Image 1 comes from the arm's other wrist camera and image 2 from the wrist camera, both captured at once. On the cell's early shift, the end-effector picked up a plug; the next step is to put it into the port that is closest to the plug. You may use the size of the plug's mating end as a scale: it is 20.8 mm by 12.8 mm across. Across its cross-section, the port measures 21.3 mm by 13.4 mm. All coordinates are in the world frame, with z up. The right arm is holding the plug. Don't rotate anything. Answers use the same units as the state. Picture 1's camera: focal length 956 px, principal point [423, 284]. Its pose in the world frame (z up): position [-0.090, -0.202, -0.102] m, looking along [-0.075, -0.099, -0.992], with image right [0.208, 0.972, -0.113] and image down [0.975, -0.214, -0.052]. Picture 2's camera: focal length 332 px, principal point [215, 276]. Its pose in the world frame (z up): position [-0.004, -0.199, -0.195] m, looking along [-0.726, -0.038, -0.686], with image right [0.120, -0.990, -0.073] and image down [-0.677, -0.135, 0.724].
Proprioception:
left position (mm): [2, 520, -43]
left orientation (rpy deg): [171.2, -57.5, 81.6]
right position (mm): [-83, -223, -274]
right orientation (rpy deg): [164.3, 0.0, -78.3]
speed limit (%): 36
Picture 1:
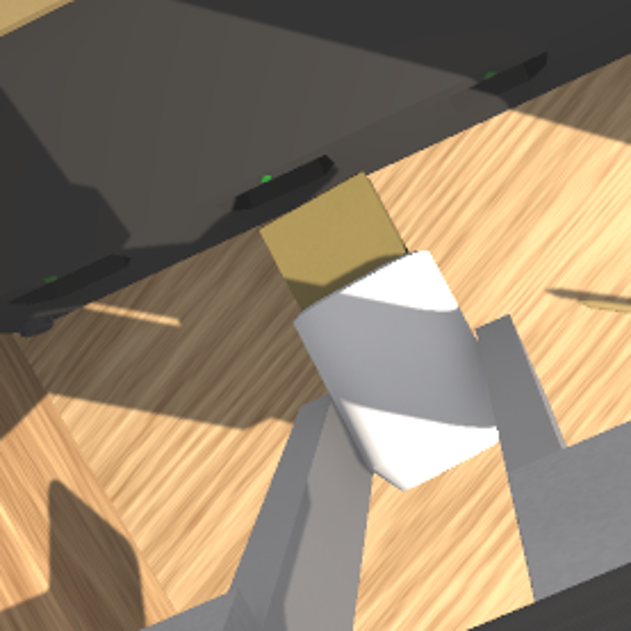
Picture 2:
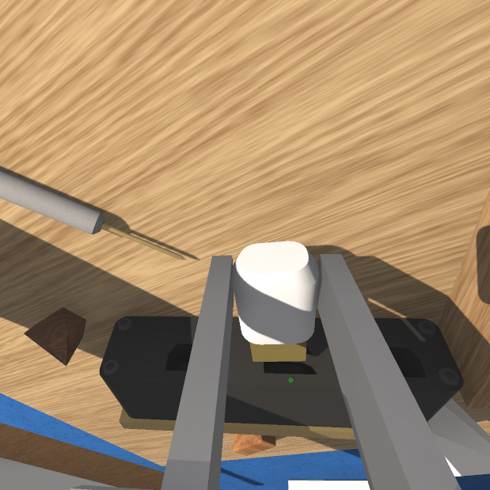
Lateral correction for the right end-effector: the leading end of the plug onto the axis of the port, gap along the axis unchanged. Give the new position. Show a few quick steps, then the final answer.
Now at [-83, -223, -274]
Move by [1, -5, 2]
x: -83 + 1 = -82
y: -223 - 5 = -228
z: -274 + 2 = -272
Answer: [-82, -228, -272]
